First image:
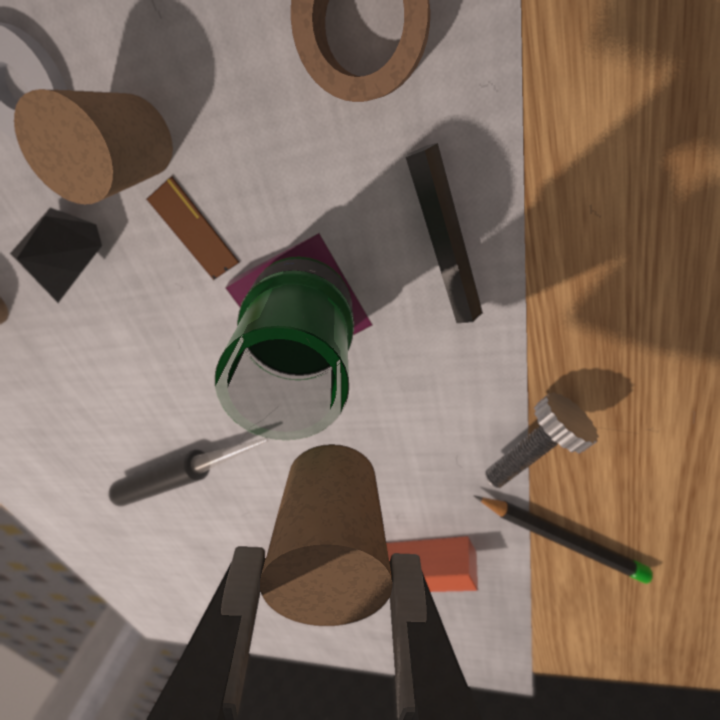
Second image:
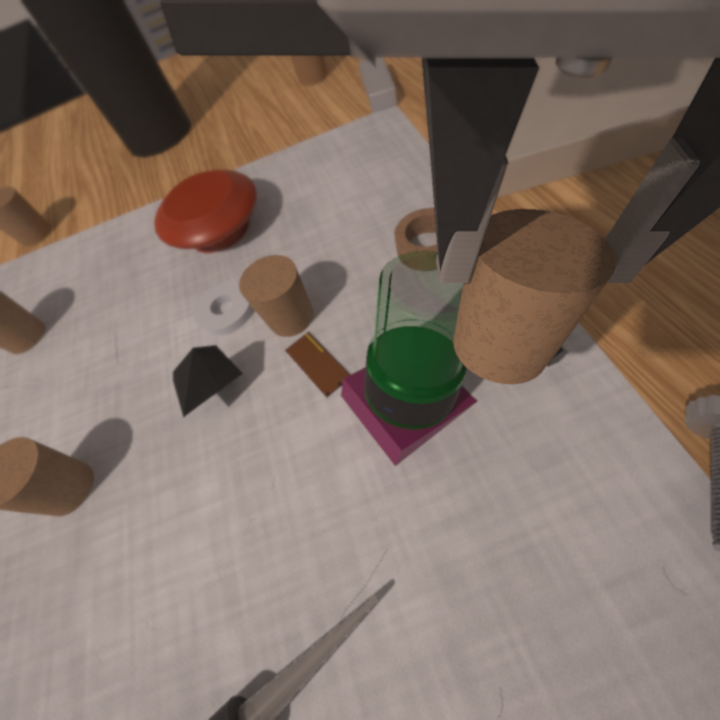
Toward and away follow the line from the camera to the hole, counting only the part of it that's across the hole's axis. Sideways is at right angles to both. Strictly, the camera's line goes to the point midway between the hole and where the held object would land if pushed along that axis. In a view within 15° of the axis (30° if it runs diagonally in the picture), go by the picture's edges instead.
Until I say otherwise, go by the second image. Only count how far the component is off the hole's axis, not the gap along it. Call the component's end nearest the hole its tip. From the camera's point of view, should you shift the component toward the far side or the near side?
The far side
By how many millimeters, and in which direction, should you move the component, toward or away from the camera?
21.3 mm away from the camera
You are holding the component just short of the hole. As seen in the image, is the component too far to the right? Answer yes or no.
Yes
